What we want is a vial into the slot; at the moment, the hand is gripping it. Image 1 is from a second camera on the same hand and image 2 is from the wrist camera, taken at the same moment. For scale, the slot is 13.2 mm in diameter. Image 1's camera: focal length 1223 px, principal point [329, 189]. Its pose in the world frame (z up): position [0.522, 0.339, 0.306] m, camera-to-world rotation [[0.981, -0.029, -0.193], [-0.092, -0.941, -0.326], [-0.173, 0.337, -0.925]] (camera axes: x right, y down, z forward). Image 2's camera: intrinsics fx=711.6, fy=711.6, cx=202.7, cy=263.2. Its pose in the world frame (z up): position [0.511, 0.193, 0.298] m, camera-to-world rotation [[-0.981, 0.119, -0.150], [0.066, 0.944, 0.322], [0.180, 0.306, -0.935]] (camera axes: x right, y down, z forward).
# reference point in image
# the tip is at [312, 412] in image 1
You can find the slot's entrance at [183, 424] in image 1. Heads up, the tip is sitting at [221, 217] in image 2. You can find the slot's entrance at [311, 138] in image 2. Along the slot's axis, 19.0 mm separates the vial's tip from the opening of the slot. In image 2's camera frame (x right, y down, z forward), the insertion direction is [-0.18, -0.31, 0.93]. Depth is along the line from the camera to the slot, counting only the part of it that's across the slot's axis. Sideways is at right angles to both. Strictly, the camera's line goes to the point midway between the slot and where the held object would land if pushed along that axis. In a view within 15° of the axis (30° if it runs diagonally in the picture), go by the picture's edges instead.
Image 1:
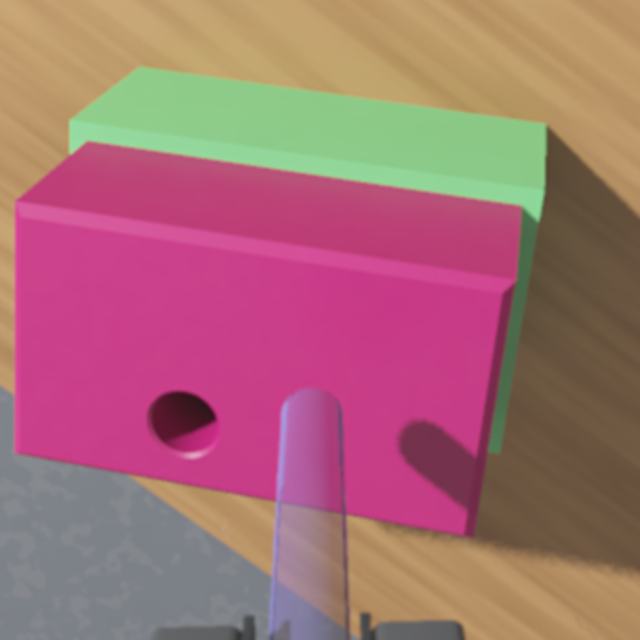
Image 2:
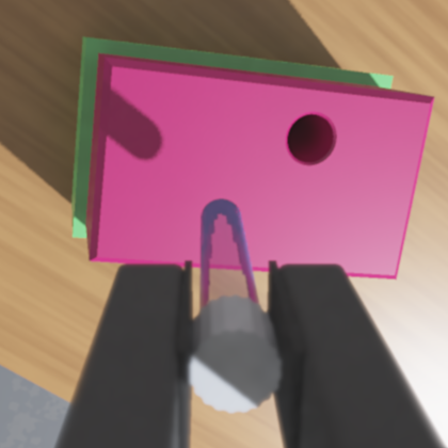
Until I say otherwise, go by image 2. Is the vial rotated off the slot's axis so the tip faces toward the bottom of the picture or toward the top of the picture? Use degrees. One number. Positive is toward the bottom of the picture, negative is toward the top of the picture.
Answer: -0.3
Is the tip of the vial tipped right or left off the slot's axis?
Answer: right
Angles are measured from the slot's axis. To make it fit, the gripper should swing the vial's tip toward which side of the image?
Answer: Left
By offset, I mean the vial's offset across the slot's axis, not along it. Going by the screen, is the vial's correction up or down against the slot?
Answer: The correction is up on the screen.
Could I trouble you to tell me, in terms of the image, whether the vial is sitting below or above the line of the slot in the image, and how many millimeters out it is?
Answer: Below, 16 mm
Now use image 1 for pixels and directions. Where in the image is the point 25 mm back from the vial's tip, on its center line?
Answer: [311, 498]
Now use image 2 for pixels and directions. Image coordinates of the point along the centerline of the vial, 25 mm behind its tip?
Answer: [223, 247]
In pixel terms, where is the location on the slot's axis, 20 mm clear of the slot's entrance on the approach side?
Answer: [337, 150]
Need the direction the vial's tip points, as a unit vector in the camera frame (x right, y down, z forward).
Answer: [0.00, -0.32, 0.95]
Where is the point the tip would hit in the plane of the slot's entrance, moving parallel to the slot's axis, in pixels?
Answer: [206, 200]
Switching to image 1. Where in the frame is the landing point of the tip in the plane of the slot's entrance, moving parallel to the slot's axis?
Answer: [332, 358]
